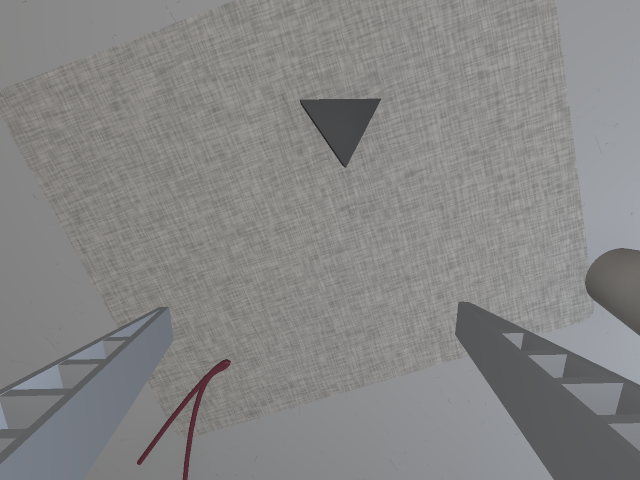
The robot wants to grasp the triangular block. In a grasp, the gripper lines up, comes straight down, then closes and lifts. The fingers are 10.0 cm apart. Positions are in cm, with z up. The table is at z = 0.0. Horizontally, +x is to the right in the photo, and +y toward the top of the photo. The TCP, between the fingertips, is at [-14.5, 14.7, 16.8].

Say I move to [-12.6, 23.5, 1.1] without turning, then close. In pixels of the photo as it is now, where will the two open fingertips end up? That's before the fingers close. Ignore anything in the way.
[271, 106] and [407, 105]

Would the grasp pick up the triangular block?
Yes

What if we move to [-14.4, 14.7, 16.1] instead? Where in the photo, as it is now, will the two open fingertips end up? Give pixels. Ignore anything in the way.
[182, 313] and [451, 309]

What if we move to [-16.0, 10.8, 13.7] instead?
[175, 365] and [388, 361]
